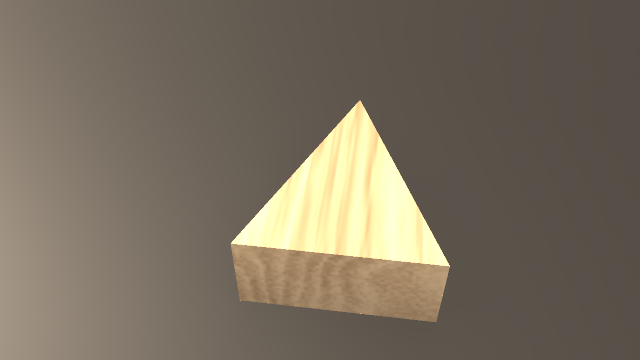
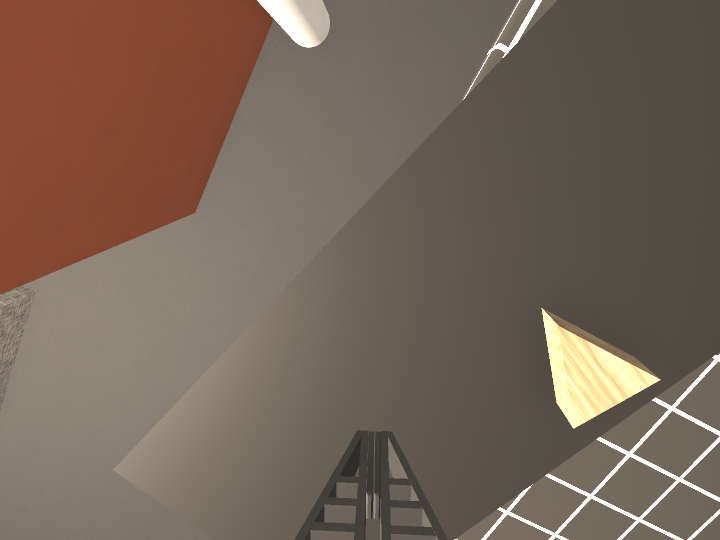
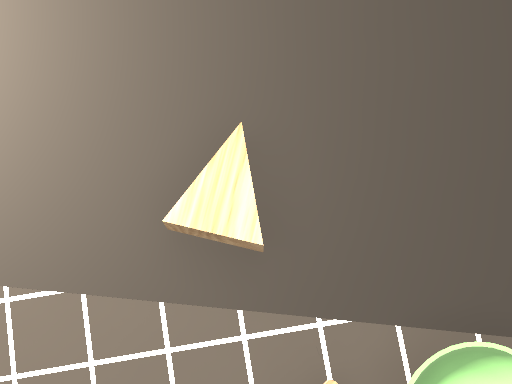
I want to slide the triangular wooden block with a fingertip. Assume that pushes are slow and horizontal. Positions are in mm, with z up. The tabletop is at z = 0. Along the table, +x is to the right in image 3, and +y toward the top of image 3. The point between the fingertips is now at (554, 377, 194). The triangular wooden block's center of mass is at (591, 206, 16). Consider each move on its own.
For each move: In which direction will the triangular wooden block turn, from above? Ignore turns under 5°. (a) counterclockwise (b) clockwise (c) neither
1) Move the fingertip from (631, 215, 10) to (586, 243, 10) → a
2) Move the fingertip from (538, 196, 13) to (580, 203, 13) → a
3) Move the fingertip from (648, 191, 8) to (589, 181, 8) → b
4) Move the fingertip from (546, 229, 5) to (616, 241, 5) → b
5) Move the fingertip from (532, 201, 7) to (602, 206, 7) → a
